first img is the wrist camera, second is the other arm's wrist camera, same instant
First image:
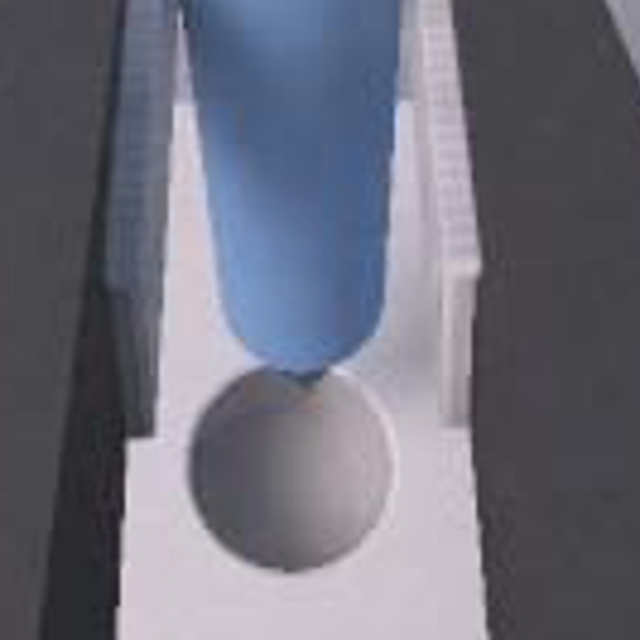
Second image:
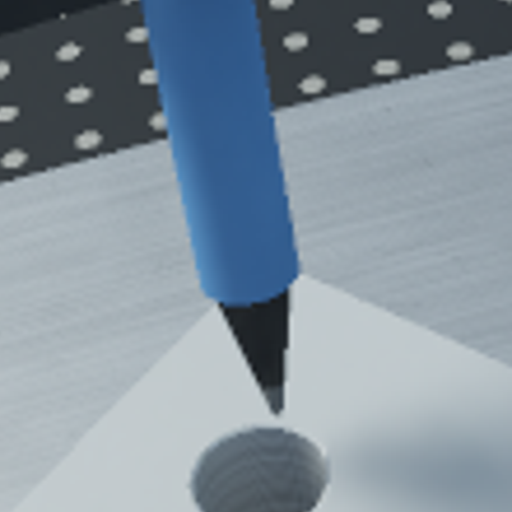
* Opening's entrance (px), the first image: (293, 463)
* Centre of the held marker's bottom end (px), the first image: (306, 385)
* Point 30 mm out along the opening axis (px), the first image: (328, 405)
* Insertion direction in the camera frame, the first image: [-0.15, 0.43, 0.89]
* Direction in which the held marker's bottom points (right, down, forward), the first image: [-0.02, 0.53, 0.85]
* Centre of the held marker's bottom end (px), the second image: (277, 413)
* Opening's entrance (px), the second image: (260, 477)
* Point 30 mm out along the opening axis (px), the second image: (232, 349)
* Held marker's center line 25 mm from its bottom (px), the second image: (252, 285)
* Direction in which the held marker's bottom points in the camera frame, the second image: [0.05, 0.71, 0.70]
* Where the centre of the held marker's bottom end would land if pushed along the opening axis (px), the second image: (285, 453)
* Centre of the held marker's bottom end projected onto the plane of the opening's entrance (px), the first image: (295, 405)
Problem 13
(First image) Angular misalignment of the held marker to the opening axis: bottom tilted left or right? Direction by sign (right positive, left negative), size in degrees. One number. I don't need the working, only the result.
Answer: 8
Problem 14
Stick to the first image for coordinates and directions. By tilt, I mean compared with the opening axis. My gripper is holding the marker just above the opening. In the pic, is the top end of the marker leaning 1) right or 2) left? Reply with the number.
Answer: 2
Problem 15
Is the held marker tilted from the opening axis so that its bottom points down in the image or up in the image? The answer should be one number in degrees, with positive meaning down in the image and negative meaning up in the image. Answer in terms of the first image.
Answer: 6
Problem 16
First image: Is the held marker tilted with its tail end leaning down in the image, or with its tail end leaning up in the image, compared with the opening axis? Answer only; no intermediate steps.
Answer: Up
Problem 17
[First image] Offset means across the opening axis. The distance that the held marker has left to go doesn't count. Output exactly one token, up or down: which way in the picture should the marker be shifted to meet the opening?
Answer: down
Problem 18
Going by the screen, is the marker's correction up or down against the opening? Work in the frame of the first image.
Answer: The correction is down on the screen.
